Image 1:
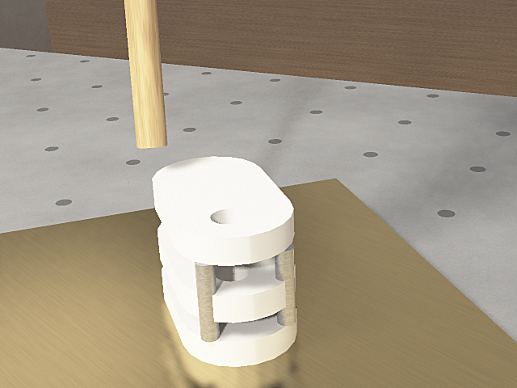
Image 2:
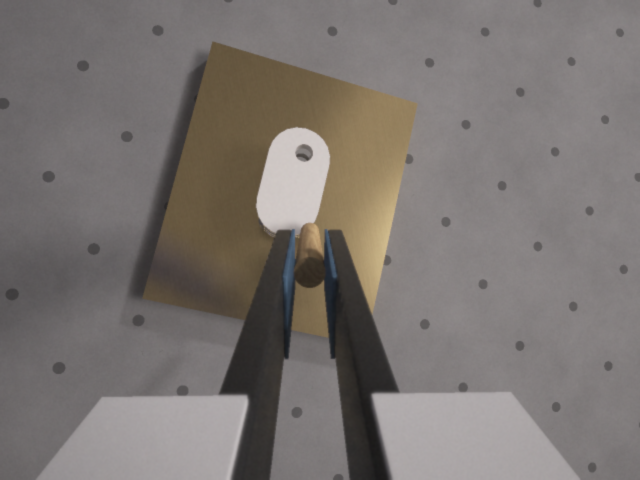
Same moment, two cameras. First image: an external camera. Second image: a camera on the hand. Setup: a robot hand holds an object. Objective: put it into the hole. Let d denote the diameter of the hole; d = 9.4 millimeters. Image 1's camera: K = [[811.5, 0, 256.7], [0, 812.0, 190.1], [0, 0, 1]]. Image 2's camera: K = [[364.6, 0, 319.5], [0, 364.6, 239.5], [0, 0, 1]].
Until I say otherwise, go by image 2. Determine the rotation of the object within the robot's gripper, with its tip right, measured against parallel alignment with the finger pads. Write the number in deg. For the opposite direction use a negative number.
0.0
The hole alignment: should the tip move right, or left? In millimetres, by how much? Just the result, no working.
left, 2 mm
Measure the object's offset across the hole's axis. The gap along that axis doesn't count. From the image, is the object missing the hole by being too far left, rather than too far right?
No
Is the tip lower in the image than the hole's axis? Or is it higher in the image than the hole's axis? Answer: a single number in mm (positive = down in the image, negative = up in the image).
+42
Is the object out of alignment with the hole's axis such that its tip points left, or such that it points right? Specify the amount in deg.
right, 6.3°
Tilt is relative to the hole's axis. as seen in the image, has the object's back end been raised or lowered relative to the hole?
it's been lowered.
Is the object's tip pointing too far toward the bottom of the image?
No
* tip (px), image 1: (152, 146)
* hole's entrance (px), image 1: (228, 216)
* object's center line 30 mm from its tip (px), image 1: (143, 41)
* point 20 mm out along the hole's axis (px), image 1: (223, 142)
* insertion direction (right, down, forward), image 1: [0.04, 0.92, 0.39]
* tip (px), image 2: (309, 231)
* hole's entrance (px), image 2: (304, 152)
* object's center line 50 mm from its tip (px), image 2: (309, 251)
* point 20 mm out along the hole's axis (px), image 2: (308, 140)
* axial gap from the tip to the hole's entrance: 7 mm
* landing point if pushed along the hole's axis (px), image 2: (308, 232)
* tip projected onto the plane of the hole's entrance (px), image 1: (154, 169)
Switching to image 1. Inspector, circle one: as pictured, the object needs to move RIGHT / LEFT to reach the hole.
Right
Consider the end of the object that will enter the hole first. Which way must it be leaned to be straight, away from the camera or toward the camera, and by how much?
Away from the camera, 14.5°
